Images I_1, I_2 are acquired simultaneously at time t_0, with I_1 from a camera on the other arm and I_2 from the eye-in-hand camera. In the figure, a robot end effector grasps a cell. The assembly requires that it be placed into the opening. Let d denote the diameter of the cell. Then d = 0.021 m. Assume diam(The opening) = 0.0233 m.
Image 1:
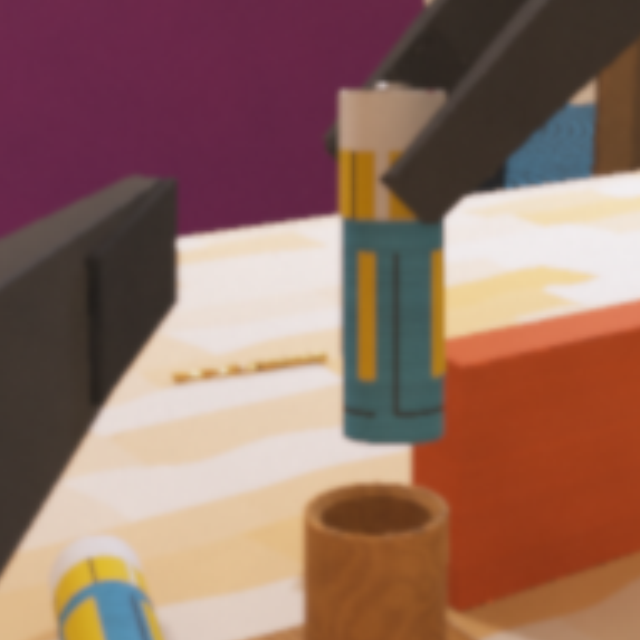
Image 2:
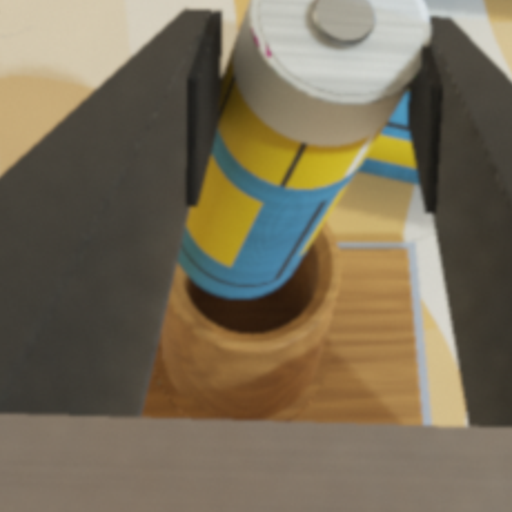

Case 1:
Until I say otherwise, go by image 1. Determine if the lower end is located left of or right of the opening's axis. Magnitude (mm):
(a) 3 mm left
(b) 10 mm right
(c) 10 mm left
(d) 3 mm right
d

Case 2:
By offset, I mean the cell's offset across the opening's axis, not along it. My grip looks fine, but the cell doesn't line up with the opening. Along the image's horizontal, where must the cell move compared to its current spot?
To the left of it.

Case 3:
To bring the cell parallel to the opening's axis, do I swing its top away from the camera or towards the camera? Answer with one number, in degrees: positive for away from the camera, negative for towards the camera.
-8

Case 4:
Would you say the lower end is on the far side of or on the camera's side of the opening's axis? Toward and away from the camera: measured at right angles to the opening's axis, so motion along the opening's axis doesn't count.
Camera's side

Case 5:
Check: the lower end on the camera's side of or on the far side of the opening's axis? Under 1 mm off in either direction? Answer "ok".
Camera's side
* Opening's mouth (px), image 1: (376, 508)
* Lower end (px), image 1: (393, 435)
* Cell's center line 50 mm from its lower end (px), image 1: (393, 190)
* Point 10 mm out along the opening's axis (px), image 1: (376, 463)
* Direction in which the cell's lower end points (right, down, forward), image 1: [-0.01, 0.99, 0.10]
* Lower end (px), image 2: (236, 234)
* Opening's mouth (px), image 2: (251, 263)
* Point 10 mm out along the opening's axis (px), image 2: (254, 239)
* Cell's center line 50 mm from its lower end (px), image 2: (304, 95)
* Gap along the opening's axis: 17 mm
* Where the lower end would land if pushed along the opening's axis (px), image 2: (232, 275)
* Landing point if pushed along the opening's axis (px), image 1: (392, 511)

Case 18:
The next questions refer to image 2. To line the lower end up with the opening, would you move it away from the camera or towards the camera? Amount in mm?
Away, 2 mm

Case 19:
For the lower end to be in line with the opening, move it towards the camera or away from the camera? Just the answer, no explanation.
Away
